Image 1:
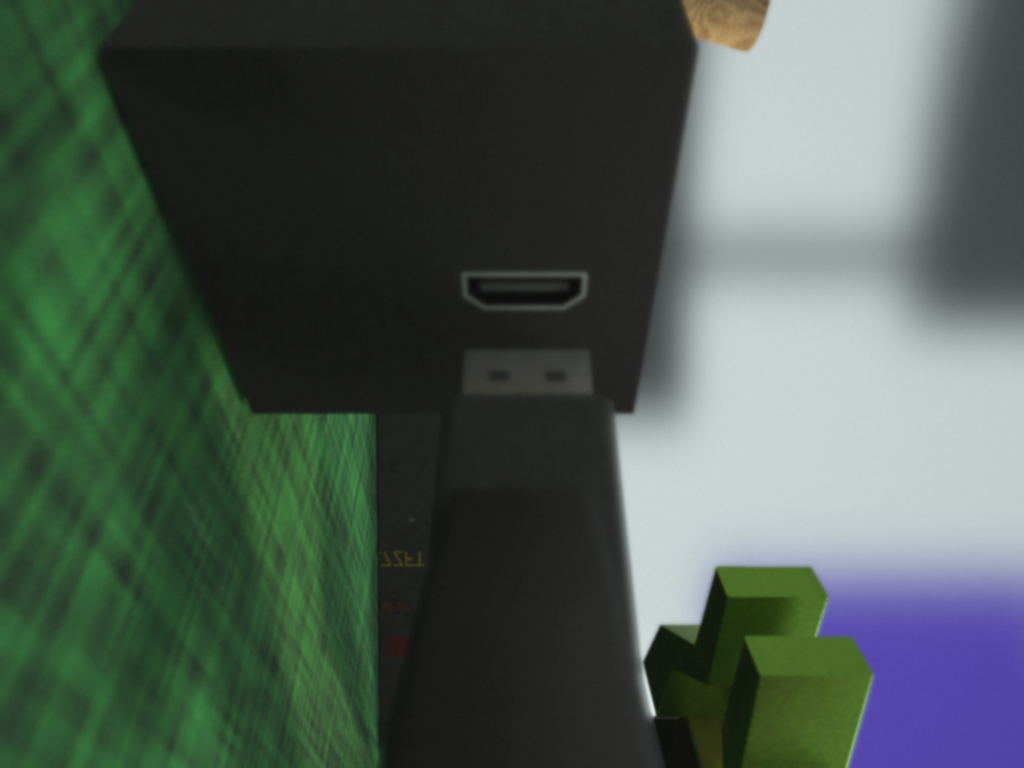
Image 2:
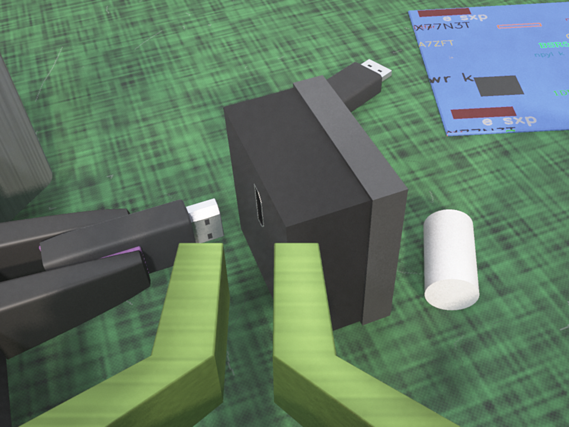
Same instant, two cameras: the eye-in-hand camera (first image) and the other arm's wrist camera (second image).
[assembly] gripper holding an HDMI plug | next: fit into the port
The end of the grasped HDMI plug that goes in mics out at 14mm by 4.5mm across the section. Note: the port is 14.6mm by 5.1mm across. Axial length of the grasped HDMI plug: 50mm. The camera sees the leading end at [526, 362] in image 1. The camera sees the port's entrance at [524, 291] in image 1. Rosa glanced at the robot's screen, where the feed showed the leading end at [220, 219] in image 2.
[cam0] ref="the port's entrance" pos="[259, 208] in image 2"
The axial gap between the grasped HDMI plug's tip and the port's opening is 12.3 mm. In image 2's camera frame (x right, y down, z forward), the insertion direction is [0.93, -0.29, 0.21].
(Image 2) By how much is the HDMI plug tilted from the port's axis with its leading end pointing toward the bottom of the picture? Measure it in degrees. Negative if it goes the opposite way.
0
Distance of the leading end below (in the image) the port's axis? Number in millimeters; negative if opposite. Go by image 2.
-0.1
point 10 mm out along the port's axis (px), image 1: [524, 347]
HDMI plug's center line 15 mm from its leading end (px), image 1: [527, 468]
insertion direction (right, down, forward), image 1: [0.00, -0.75, 0.66]
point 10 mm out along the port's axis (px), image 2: [227, 217]
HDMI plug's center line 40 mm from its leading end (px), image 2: [85, 261]
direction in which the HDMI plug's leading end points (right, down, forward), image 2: [0.93, -0.29, 0.21]
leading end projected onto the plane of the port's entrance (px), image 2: [259, 207]
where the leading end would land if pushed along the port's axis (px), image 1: [526, 291]
